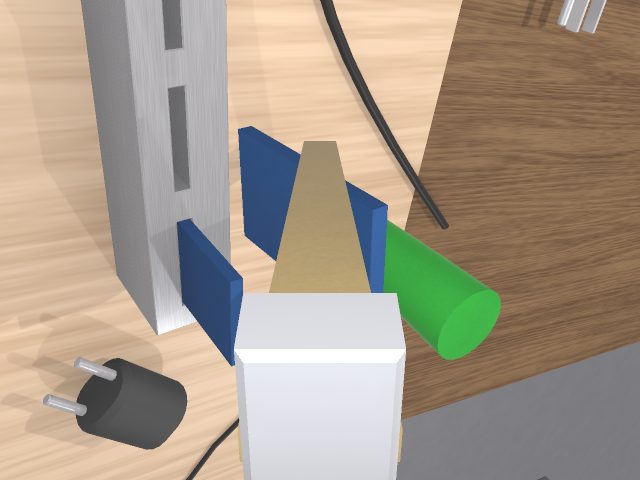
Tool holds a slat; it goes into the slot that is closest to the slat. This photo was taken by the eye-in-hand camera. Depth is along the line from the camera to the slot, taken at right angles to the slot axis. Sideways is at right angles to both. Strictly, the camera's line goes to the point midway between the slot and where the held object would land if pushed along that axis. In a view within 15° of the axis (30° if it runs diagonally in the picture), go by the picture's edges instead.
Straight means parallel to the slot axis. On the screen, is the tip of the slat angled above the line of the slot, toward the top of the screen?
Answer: No
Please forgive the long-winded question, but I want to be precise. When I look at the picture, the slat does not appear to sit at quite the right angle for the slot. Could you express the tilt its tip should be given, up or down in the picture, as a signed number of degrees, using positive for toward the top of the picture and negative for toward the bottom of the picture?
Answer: +4°
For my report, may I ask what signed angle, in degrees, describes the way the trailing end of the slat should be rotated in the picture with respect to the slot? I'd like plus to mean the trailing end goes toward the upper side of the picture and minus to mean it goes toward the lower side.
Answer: -4°
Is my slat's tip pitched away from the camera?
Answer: Yes.
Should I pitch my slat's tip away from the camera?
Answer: No.
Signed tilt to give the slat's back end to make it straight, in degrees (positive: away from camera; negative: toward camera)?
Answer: +4°
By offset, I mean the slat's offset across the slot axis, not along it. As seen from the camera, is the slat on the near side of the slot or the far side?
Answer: far
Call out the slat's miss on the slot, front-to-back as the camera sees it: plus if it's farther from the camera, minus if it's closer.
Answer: +9.3 mm
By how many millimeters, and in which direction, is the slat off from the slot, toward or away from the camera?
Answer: 9.3 mm away from the camera
